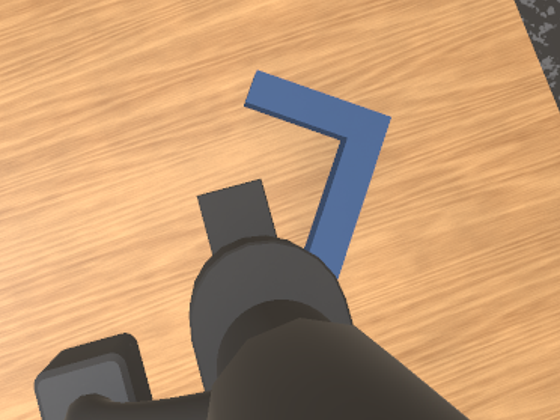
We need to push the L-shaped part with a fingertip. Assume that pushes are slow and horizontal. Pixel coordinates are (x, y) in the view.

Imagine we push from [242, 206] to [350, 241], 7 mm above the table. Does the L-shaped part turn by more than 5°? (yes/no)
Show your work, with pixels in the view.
In the view, it goes mostly right.
The center of mass is at [326, 162].
The push's line passes below the center of mass.
Pushing right, below the center of mass, turns it counterclockwise.
Answer: yes
